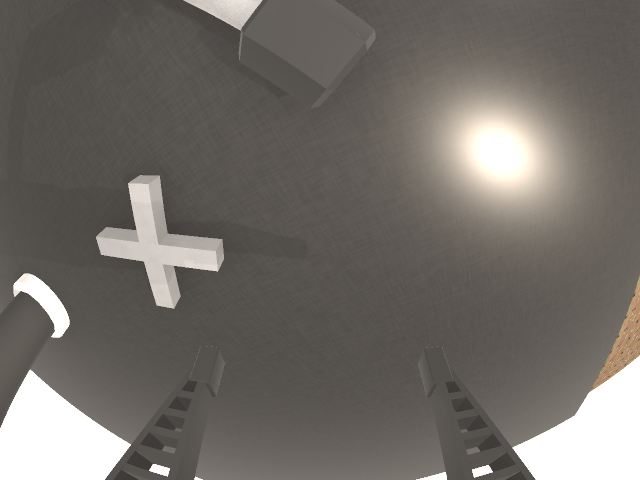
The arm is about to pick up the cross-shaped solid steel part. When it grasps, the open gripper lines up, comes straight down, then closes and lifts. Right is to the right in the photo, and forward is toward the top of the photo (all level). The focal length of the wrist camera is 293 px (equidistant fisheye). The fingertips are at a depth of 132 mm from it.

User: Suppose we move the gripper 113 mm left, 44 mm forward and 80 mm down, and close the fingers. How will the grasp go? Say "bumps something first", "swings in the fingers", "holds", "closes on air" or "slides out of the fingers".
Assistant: holds

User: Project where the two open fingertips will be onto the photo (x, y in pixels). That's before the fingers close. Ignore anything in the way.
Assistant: [105, 211] and [221, 206]

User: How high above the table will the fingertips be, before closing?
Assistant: 4 mm

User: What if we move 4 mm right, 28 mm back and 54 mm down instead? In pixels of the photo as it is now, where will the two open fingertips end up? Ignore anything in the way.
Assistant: [256, 317] and [398, 317]

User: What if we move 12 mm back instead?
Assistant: [227, 369] and [414, 369]

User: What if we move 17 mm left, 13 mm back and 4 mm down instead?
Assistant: [201, 361] and [383, 367]
